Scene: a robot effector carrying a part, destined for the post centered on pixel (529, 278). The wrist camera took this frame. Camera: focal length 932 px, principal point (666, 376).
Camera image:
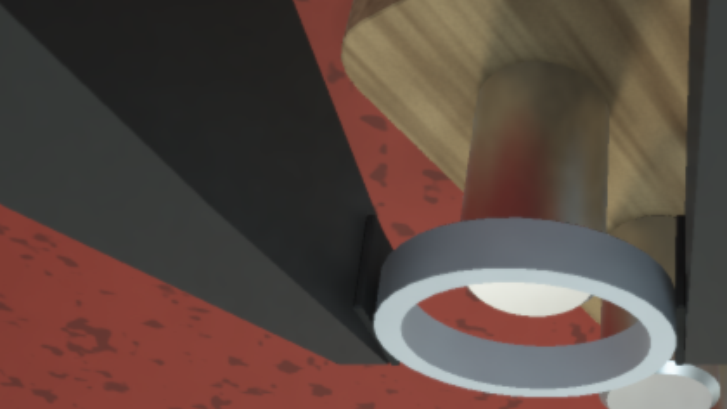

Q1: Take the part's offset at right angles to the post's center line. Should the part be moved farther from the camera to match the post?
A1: Yes
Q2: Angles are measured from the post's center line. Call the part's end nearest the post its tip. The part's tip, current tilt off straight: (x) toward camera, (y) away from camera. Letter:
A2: x
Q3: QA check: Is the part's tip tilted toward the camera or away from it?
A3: The tip is tilted 9° toward the camera.
